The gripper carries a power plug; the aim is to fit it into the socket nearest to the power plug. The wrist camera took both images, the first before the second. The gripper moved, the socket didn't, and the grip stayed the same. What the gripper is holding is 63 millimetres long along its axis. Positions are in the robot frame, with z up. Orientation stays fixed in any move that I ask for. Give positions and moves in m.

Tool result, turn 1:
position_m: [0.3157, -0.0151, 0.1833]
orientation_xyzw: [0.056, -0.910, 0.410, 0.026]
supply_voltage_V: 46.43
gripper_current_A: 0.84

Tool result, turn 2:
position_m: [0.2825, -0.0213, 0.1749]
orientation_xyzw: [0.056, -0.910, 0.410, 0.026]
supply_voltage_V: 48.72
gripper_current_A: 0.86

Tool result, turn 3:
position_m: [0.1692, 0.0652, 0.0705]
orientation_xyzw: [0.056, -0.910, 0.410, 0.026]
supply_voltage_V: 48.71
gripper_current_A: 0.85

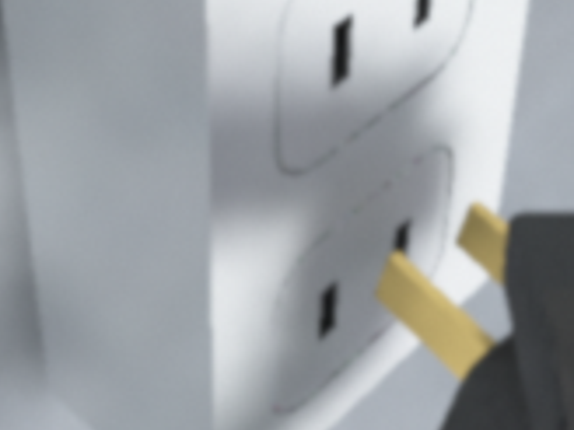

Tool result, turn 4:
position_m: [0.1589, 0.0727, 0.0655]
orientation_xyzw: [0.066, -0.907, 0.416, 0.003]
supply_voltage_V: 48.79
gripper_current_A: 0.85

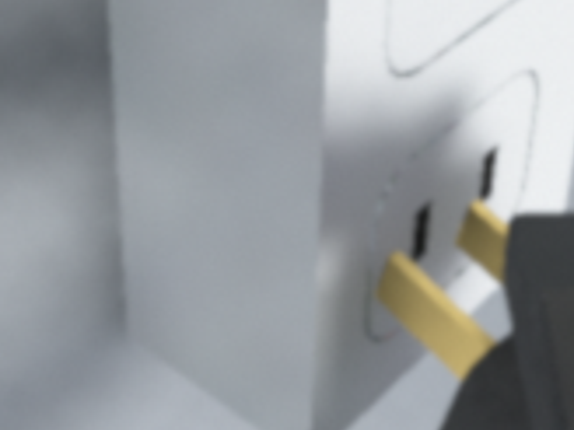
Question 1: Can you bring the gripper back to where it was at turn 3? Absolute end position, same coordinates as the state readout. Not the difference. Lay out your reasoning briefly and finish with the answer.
Now at [0.1589, 0.0727, 0.0655]
Move by [0.0103, -0.0075, 0.0050]
x: 0.1589 + 0.0103 = 0.1692
y: 0.0727 - 0.0075 = 0.0652
z: 0.0655 + 0.0050 = 0.0705
So: [0.1692, 0.0652, 0.0705]
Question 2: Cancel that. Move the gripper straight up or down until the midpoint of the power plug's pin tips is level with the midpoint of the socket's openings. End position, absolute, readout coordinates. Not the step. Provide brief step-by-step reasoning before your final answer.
Now at [0.1589, 0.0727, 0.0655]
Move by [0.0000, 0.0000, -0.0014]
x: 0.1589 + 0.0000 = 0.1589
y: 0.0727 + 0.0000 = 0.0727
z: 0.0655 - 0.0014 = 0.0641
So: [0.1589, 0.0727, 0.0641]
